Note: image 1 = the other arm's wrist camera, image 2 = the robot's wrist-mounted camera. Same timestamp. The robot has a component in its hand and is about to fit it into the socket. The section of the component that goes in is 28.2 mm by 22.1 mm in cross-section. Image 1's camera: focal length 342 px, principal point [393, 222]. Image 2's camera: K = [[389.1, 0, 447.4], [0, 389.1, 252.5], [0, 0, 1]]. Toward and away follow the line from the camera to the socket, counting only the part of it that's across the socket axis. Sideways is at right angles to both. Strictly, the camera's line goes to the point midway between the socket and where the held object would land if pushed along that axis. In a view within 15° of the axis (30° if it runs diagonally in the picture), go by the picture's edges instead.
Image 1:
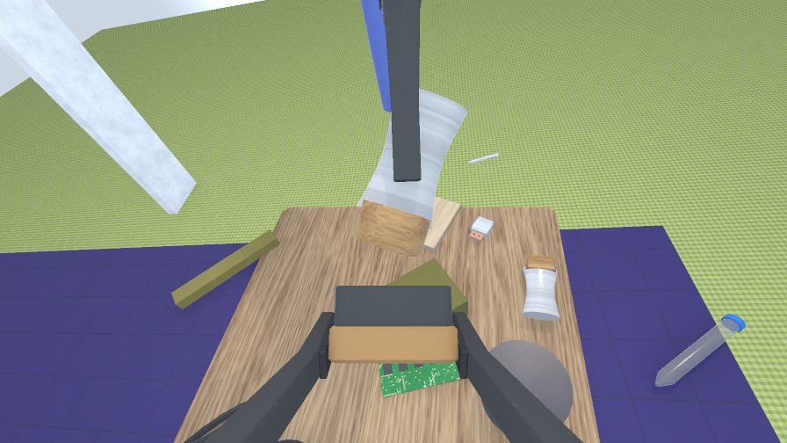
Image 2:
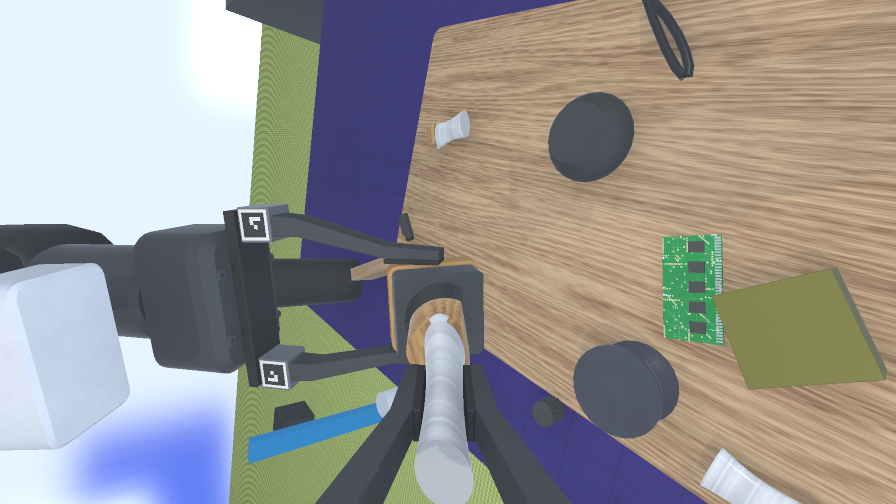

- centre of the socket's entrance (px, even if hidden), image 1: [393, 287]
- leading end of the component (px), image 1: [385, 246]
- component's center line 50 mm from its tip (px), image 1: [423, 124]
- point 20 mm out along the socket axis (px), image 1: [393, 236]
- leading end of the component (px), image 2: [445, 325]
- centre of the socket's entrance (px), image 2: [441, 317]
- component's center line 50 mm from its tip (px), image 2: [444, 440]
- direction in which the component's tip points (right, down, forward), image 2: [0.00, -0.50, 0.87]
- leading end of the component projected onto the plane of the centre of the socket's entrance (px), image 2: [437, 311]
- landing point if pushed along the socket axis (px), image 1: [385, 287]

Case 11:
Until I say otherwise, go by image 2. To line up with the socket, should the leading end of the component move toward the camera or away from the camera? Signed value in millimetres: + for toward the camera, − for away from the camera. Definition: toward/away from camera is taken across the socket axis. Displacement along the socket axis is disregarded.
-3.5

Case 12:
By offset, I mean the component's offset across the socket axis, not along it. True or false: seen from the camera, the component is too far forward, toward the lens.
True

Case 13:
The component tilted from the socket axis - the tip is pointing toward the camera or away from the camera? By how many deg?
toward, 11°

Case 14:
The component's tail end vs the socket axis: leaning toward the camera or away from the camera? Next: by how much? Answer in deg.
away, 11°

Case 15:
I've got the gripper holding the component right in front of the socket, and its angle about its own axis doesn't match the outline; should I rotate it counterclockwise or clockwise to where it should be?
Rotate it 9° clockwise.

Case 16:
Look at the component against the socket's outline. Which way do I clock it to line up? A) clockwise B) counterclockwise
A

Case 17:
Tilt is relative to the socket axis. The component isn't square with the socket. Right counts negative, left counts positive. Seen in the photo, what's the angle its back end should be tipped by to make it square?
-19°

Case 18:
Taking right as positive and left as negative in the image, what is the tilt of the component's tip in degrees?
19°

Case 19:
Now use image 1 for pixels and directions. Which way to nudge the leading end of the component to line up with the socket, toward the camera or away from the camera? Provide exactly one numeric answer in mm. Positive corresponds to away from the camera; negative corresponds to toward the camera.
1.6

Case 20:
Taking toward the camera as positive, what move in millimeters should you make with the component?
-1.6 mm

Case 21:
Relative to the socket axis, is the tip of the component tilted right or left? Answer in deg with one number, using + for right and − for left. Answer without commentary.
-17
